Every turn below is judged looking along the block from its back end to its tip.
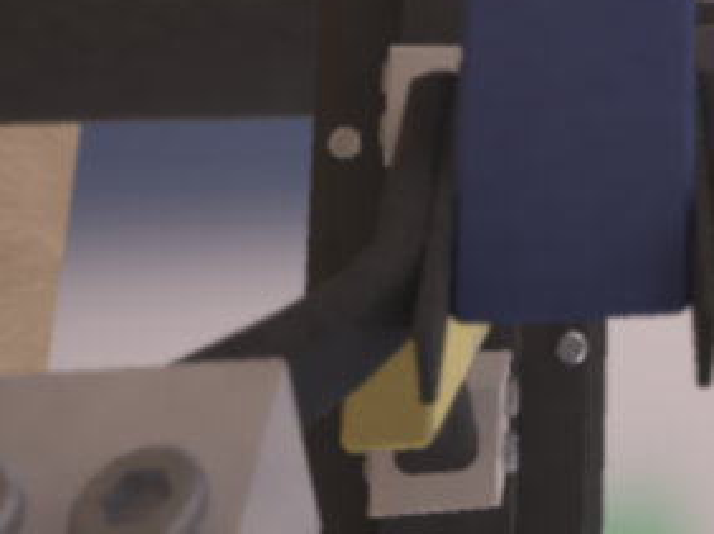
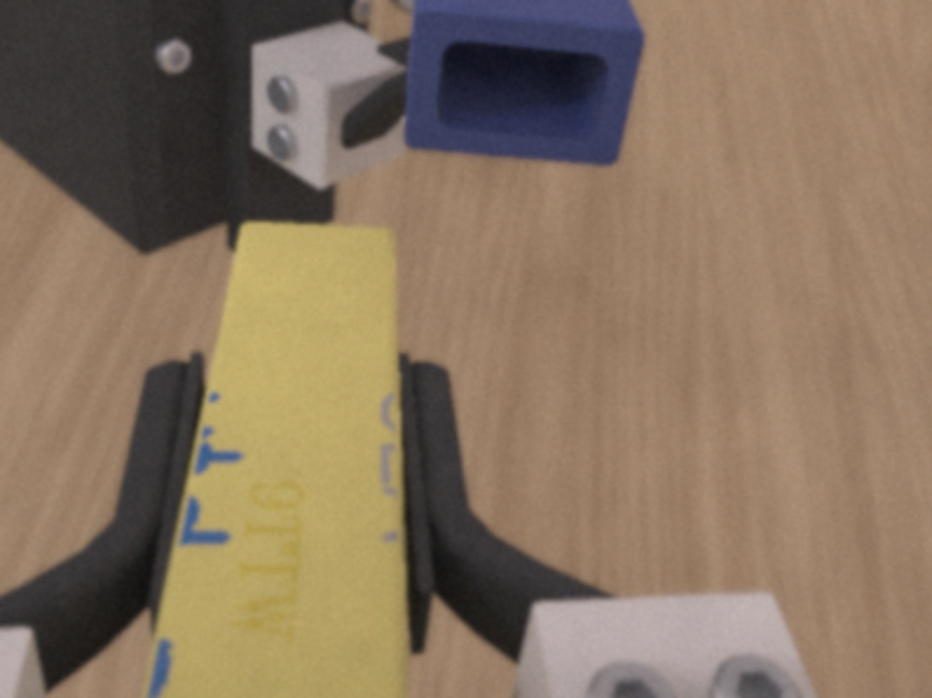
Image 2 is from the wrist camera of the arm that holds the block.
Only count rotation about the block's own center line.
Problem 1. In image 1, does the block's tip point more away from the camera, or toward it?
Toward
